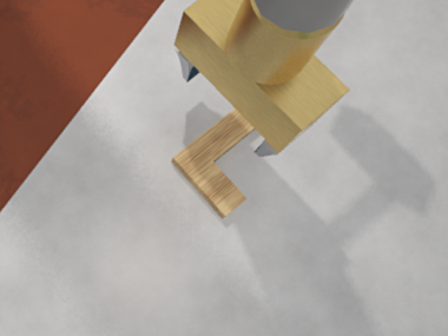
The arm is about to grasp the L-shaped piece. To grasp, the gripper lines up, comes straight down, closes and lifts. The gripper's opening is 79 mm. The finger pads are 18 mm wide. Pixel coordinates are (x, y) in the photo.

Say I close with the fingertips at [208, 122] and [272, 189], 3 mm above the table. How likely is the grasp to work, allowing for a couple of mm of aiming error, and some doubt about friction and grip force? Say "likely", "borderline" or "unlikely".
likely
